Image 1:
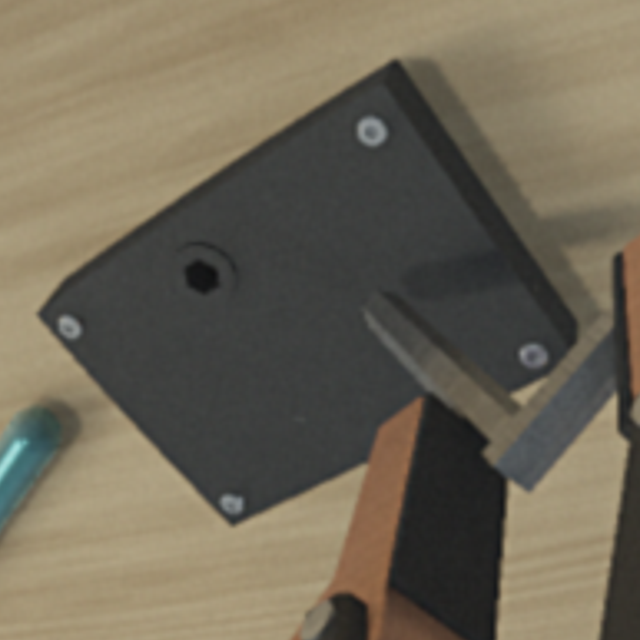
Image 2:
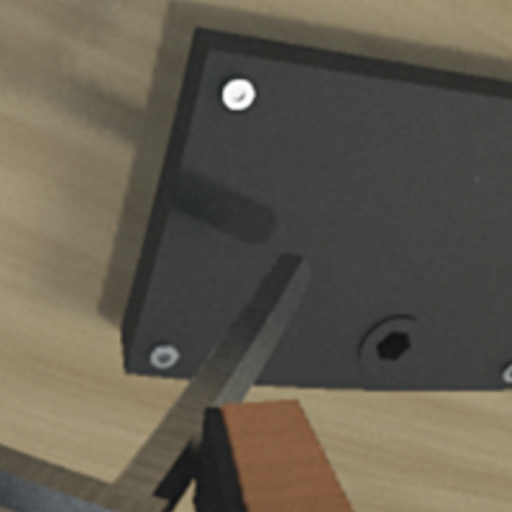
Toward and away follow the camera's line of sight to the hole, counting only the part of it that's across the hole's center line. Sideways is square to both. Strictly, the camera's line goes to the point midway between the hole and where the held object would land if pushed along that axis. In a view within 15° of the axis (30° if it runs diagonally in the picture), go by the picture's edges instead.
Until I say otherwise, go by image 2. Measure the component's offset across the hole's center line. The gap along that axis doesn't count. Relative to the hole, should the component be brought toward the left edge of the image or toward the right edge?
It should be brought toward the right edge.

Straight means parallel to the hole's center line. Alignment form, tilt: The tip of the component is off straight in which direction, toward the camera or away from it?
The tip is off straight by 21° away from the camera.

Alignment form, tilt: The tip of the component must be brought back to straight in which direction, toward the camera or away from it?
The tip must be brought back 21° toward the camera.

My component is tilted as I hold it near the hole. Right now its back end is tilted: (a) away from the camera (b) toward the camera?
b

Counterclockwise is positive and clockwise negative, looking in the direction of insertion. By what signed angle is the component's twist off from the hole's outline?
+10°

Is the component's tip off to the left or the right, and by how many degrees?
The right, 21°

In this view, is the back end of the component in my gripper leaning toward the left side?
Yes

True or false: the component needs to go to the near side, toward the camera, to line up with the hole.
False
